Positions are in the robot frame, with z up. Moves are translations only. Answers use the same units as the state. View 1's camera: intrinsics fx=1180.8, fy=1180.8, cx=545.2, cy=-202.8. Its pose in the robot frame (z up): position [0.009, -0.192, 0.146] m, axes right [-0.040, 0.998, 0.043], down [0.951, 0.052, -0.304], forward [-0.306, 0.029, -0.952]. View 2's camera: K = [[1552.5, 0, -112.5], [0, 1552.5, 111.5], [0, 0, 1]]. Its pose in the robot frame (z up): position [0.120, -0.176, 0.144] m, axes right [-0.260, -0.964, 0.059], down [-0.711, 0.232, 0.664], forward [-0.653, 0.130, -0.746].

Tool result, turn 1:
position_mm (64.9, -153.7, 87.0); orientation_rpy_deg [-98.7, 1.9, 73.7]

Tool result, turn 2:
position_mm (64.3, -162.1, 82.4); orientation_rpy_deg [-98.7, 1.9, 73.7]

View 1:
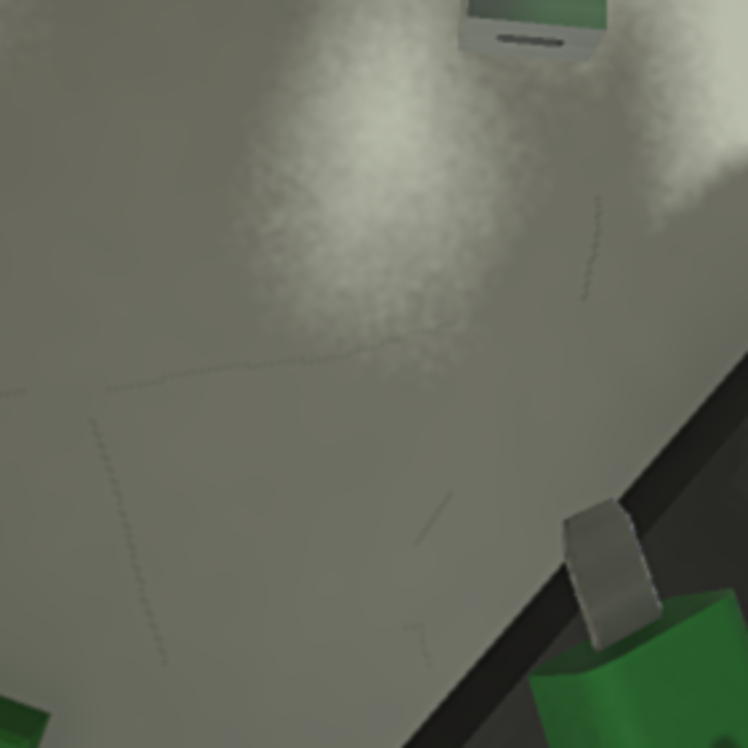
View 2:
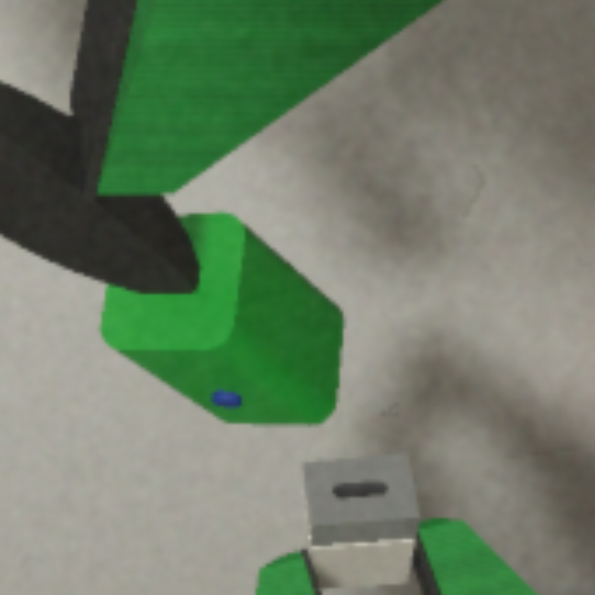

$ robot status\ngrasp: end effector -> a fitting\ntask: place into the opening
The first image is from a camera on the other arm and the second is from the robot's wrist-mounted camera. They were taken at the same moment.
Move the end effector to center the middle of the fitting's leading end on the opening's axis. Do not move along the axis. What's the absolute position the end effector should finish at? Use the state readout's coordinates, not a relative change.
(64.1, -166.1, 83.1)
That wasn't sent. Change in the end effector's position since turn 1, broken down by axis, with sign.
(-0.6, -8.4, -4.6)
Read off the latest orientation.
[-98.7, 1.9, 73.7]
